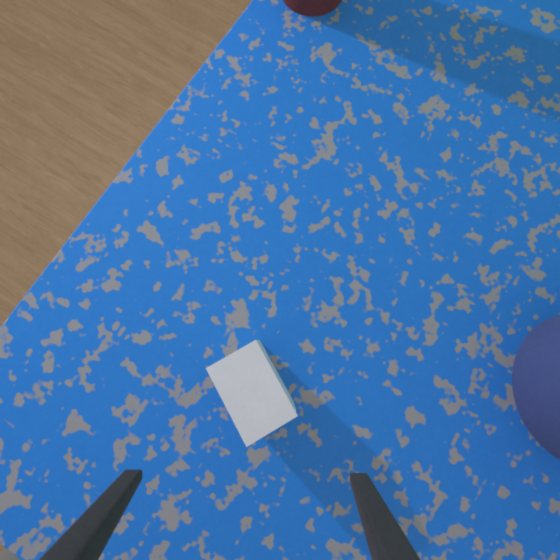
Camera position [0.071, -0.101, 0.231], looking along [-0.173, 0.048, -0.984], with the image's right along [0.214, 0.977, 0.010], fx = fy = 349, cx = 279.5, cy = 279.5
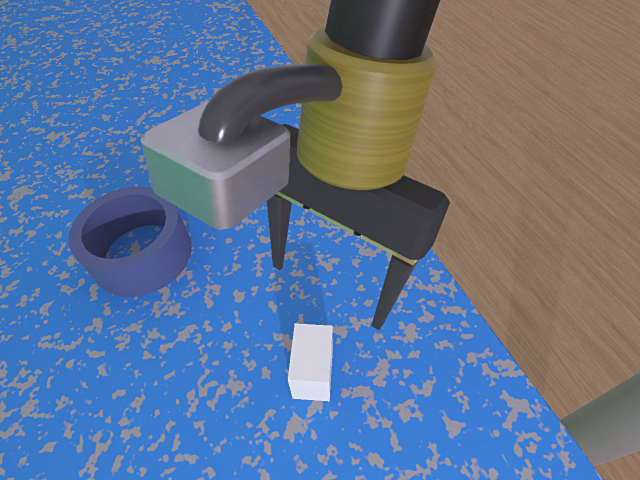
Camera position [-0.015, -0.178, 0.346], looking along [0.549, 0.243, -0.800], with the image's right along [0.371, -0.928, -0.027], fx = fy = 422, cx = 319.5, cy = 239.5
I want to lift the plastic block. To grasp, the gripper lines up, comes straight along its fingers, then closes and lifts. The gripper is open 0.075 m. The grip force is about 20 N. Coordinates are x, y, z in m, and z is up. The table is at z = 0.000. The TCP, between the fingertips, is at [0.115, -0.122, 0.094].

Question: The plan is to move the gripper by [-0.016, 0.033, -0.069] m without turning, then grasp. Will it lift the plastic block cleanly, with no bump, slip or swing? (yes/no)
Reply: no
